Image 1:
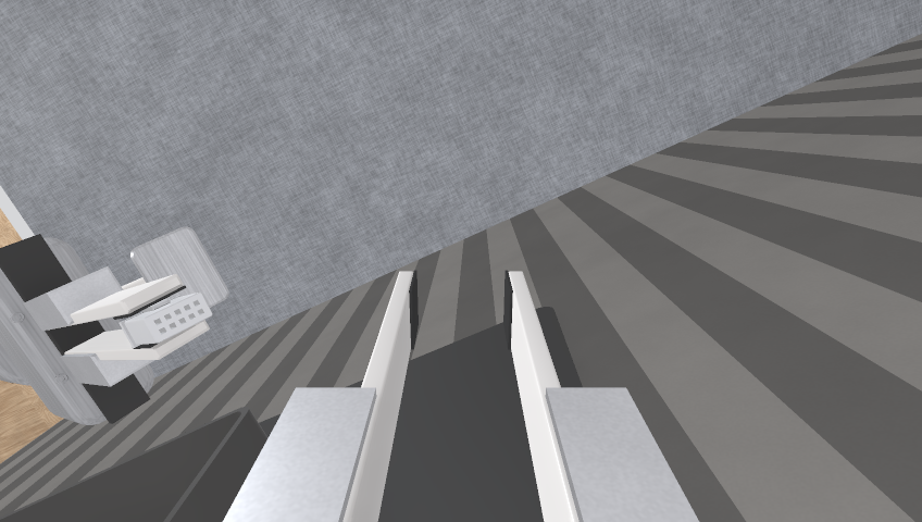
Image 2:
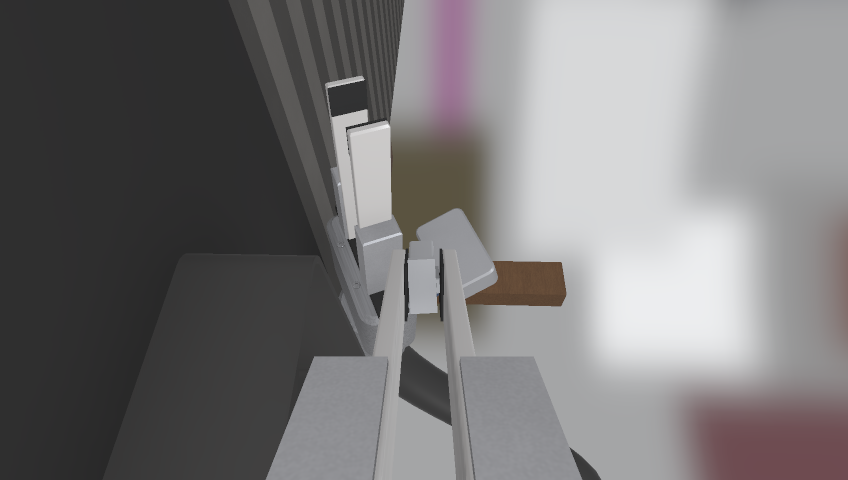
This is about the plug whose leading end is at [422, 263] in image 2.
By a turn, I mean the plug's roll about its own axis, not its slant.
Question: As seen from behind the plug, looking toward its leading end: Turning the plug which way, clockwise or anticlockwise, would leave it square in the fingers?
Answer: clockwise
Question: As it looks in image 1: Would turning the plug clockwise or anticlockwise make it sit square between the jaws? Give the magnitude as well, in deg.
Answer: anticlockwise, 3°
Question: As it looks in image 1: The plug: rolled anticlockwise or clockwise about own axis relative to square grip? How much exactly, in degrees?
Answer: clockwise, 3°
